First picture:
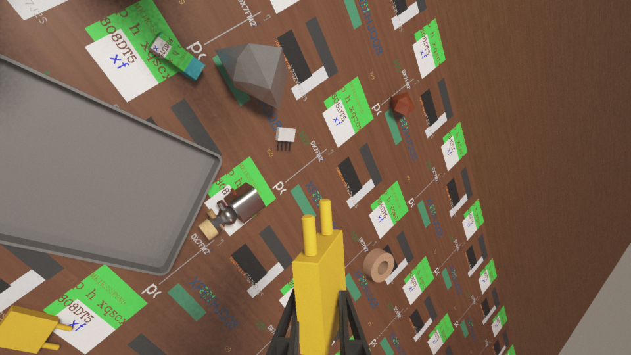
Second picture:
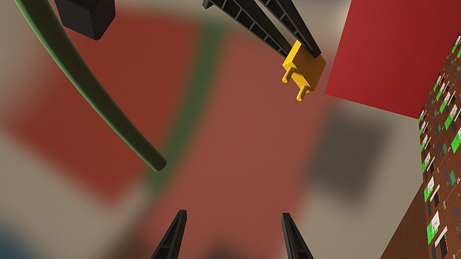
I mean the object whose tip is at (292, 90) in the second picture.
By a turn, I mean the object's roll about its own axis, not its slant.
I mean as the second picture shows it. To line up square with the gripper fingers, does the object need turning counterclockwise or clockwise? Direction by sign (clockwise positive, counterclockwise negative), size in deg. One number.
-18
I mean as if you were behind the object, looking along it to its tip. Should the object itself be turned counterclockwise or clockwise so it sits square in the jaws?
Clockwise
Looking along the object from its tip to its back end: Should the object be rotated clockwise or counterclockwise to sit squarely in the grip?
Counterclockwise
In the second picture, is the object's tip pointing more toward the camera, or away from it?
Toward
